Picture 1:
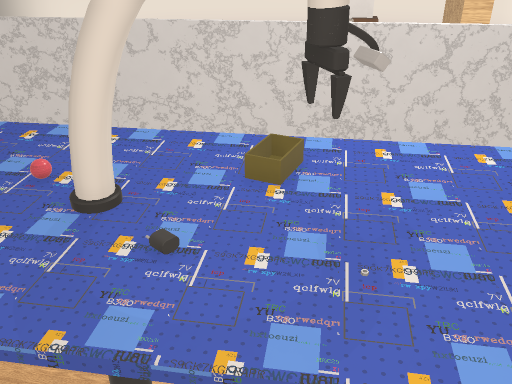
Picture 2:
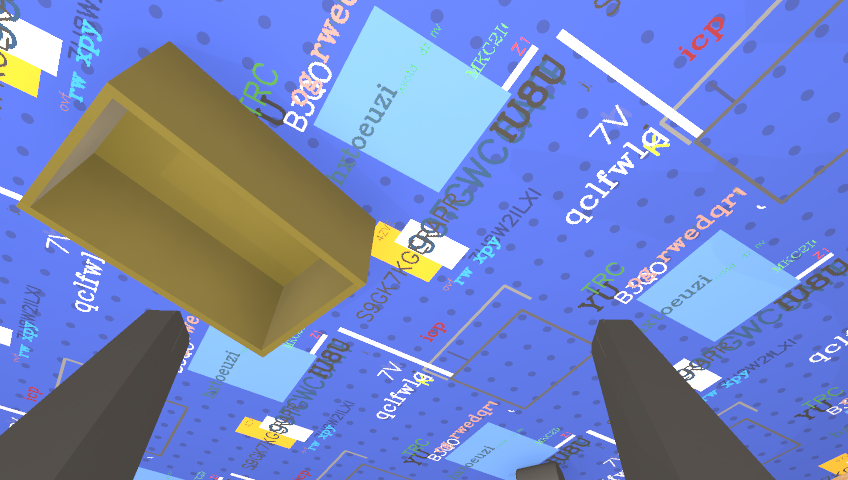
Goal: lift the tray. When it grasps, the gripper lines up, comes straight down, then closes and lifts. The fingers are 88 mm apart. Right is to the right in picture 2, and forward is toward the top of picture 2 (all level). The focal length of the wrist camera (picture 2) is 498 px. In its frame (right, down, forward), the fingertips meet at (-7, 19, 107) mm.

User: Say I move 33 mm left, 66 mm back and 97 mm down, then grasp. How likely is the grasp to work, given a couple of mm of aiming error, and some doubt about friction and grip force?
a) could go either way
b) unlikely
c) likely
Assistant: a
